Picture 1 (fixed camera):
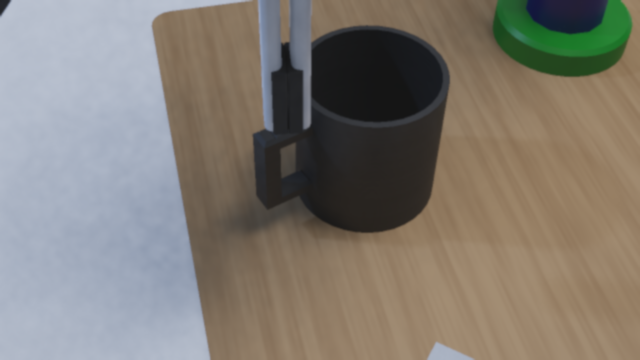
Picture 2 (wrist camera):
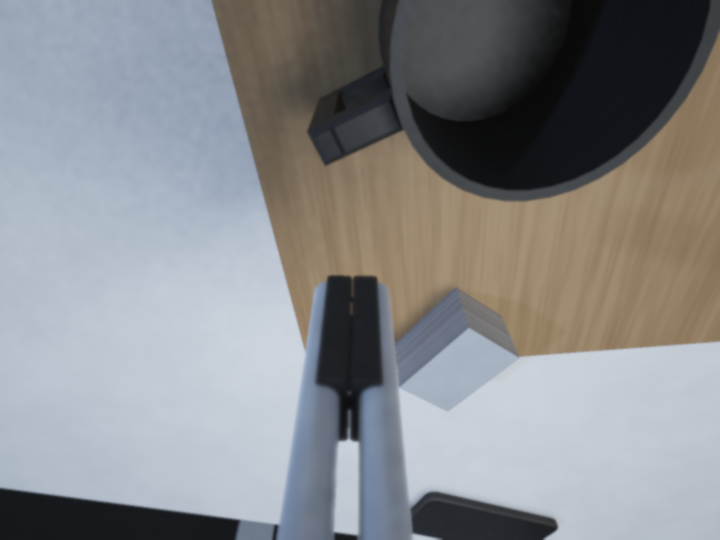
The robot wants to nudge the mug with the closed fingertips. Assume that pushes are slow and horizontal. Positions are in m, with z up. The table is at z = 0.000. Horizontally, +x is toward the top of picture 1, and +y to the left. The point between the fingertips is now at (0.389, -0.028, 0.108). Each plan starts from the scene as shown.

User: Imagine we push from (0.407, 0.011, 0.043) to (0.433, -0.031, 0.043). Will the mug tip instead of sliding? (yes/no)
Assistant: no

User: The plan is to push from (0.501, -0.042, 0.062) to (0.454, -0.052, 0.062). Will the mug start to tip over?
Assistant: No

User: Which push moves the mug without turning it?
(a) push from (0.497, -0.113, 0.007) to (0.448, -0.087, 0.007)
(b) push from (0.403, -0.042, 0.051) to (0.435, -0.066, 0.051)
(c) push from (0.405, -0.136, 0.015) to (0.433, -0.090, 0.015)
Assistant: (c)

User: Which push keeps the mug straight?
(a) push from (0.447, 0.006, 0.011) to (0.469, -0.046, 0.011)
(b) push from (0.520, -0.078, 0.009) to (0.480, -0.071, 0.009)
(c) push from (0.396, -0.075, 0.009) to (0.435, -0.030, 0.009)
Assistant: (b)

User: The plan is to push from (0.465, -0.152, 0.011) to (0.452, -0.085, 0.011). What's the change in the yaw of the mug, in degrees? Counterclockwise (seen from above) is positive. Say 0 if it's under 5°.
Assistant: 0

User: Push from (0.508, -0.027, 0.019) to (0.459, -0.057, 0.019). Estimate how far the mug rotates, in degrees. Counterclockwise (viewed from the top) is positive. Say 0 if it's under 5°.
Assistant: 0

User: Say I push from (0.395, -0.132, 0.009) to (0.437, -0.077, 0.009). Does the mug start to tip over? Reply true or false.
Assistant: false

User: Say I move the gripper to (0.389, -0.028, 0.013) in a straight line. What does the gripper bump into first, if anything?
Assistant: Nothing

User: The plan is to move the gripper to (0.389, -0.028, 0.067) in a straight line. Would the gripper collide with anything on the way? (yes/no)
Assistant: no

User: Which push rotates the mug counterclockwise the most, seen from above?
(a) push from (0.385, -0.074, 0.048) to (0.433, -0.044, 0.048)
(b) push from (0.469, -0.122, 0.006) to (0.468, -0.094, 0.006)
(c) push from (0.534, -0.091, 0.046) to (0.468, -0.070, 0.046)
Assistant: (b)
